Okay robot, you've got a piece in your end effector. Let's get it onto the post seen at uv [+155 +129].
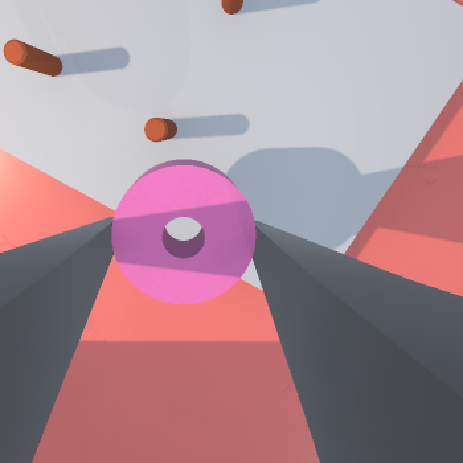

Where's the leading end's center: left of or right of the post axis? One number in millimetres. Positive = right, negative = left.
8
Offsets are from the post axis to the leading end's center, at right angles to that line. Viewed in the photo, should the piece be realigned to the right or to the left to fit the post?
Left
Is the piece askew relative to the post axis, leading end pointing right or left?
left
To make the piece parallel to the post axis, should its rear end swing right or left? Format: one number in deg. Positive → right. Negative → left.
-5
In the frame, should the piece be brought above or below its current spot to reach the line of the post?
Above
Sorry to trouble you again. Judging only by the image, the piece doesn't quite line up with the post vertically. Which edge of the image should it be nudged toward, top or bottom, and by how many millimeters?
Top, 27 mm
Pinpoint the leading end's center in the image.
[183, 222]
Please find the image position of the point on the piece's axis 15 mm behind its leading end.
[183, 236]
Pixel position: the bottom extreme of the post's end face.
[155, 139]
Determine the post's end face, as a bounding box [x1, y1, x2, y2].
[146, 120, 164, 139]
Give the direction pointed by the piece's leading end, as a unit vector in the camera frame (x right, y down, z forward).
[0.01, -0.25, 0.97]
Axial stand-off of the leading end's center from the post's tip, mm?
Unclear when looking along the axis: probably 0 to 4 mm. A look from the side would settle it.
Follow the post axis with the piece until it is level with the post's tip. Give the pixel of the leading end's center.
[183, 221]
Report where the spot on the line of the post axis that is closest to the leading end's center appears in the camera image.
[154, 129]
